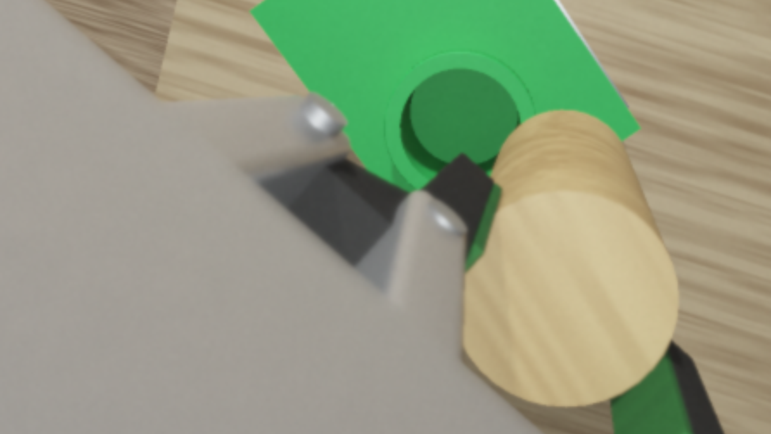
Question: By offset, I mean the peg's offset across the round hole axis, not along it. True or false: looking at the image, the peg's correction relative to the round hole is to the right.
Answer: False
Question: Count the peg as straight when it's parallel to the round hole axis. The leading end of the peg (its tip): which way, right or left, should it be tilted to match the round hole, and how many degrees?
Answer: Left, 4°
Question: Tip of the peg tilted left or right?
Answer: Right
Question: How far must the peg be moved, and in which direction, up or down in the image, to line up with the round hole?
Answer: 3 mm up
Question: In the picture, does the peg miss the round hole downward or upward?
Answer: It misses downward in the picture.
